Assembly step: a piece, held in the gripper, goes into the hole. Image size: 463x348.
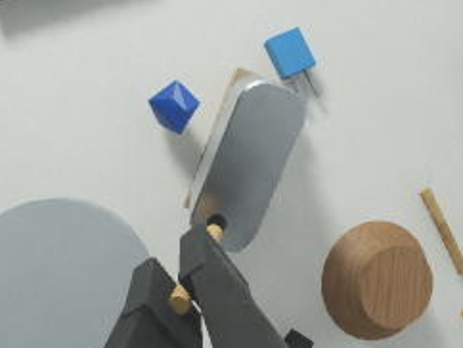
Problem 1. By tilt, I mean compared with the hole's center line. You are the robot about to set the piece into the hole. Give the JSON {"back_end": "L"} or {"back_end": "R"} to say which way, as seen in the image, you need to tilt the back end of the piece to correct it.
{"back_end": "R"}
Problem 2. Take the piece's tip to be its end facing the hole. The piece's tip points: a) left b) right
b
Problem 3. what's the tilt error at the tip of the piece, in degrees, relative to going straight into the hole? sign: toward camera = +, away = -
+5°
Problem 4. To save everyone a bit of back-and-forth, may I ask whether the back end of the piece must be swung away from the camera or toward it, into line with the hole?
Toward
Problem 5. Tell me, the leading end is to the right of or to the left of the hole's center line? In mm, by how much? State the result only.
Left, 1 mm
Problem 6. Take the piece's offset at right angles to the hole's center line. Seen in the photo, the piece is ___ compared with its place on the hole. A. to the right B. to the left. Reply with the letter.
B
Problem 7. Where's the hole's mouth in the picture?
(216, 224)
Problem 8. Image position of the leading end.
(213, 232)
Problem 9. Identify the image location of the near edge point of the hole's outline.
(215, 214)
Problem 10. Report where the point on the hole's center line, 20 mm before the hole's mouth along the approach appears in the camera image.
(218, 242)
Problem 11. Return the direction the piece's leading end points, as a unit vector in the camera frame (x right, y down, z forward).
[0.24, -0.43, 0.87]
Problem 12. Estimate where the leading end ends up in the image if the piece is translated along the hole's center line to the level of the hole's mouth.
(212, 223)
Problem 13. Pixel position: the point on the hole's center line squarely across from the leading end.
(217, 233)
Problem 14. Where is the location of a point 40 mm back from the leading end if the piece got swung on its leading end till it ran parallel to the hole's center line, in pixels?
(218, 276)
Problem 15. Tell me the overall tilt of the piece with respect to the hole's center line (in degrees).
15 degrees
